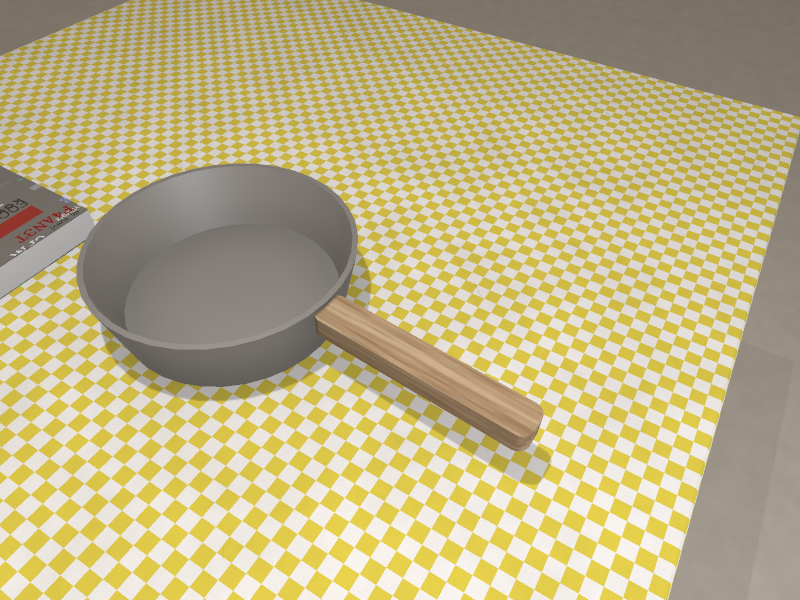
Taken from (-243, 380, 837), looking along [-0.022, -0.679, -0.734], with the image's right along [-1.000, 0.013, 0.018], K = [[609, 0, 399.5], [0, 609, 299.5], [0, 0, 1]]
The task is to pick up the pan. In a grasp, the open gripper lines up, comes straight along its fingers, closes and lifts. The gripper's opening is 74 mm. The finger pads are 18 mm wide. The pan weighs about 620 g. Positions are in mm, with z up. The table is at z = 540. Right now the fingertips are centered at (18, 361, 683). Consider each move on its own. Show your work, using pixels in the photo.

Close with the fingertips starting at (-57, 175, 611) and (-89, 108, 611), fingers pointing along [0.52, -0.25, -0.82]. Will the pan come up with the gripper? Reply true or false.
Open fingertips: (9, 305) and (116, 219)
Their height above the table: 71 mm
Way in: clear.
Between the pads: nothing. They close 23 mm short of it.
Answer: false

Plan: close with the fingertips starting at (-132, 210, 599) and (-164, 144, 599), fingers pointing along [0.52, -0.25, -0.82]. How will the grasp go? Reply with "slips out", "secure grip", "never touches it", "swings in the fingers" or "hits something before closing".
Open fingertips: (151, 379) and (242, 279)
Their height above the table: 59 mm
Way in: clear.
Between the pads: nothing. They close 9 mm short of it.
Answer: never touches it
